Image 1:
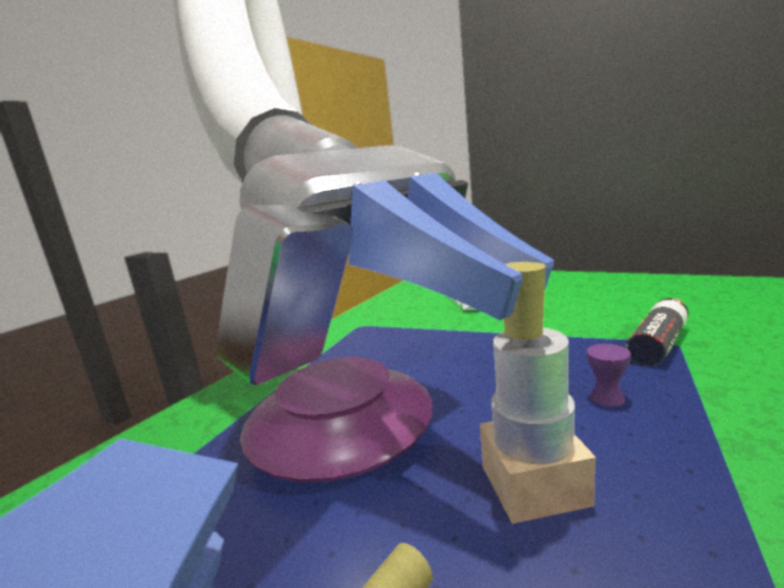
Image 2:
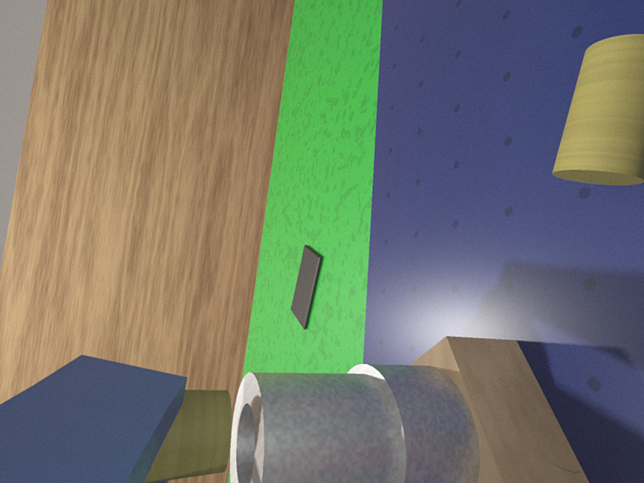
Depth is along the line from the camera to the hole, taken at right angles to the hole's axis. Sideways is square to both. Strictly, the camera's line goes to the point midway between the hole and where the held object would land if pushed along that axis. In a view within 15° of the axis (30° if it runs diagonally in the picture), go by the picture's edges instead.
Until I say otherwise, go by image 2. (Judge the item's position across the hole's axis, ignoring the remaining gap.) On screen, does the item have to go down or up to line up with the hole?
Down
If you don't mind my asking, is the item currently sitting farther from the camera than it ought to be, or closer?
closer
